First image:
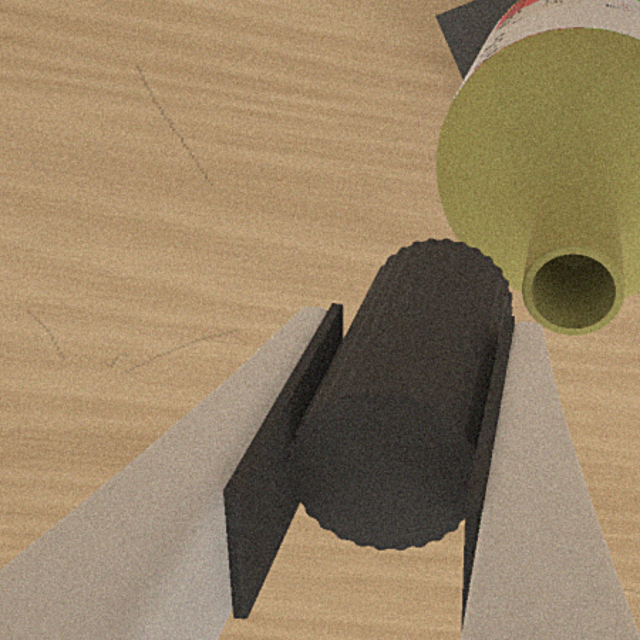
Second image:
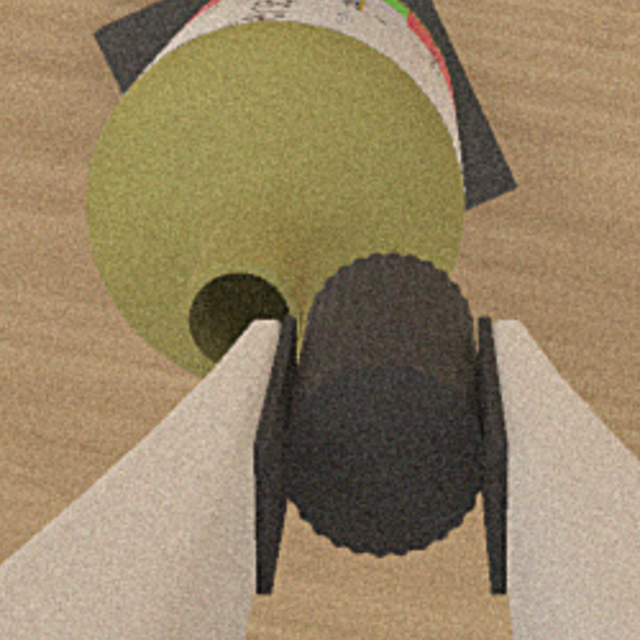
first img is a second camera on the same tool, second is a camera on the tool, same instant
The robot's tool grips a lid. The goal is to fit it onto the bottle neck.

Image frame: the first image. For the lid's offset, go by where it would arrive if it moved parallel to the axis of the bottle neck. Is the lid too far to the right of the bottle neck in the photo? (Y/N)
N
